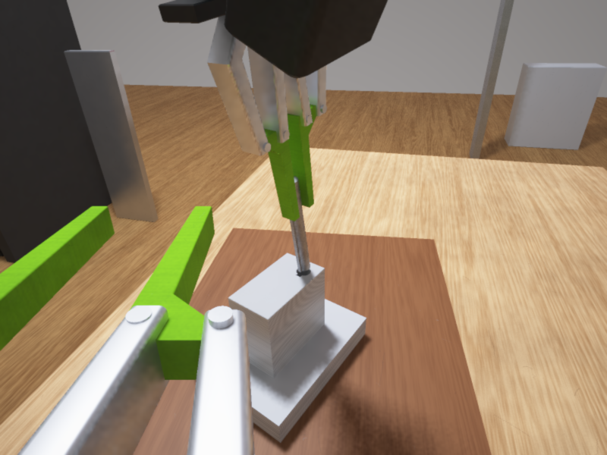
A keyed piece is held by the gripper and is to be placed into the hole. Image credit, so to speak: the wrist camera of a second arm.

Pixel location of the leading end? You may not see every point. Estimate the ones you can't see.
(304, 266)

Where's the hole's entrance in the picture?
(303, 271)

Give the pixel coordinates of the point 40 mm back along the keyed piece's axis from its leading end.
(297, 223)

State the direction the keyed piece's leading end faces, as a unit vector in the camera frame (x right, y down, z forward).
[0.11, 0.77, 0.62]

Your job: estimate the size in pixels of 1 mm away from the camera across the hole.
0.8

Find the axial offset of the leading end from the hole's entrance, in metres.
0.0034 m

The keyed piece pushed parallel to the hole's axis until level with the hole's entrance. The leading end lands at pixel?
(304, 270)

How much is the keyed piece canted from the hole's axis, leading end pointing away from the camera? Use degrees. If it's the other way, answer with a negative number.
8

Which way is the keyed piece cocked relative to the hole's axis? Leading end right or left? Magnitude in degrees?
Right, 5°

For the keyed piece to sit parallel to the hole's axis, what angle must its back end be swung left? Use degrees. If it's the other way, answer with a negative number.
-5
